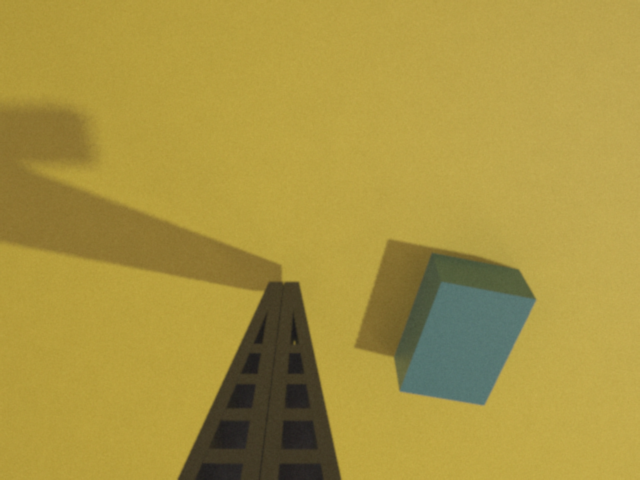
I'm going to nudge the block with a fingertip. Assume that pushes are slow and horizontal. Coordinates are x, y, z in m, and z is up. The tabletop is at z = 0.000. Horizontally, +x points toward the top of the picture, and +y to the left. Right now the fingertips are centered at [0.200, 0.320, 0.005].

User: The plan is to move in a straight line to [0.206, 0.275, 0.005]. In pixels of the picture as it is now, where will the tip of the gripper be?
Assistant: [463, 278]

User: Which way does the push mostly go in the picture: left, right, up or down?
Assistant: right

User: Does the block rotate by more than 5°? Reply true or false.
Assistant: true
